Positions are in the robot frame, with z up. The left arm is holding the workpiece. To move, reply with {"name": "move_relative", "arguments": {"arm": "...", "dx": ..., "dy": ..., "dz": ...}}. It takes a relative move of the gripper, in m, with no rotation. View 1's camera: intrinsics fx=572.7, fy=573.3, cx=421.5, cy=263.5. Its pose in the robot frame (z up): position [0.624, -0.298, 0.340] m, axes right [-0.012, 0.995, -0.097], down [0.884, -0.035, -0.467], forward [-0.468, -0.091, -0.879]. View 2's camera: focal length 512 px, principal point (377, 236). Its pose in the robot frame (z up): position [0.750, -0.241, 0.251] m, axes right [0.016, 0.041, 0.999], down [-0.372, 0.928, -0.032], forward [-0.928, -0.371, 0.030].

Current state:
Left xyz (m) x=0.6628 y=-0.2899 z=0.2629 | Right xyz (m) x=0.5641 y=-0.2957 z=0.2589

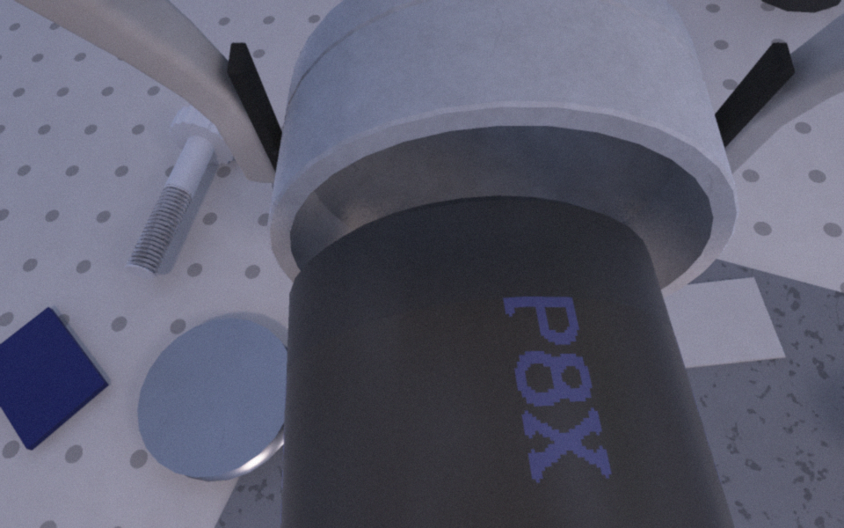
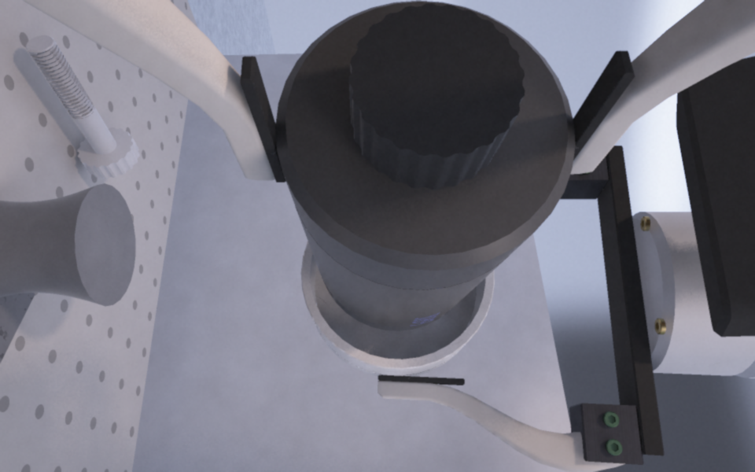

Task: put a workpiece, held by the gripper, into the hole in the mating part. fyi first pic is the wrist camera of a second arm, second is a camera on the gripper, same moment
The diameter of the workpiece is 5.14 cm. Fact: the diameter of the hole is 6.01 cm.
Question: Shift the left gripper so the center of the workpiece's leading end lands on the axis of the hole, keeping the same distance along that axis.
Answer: {"name": "move_relative", "arguments": {"arm": "left", "dx": 0.0000, "dy": 0.0041, "dz": 0.0009}}
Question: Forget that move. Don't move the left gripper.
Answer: {"name": "move_relative", "arguments": {"arm": "left", "dx": 0.0000, "dy": 0.0000, "dz": 0.0000}}
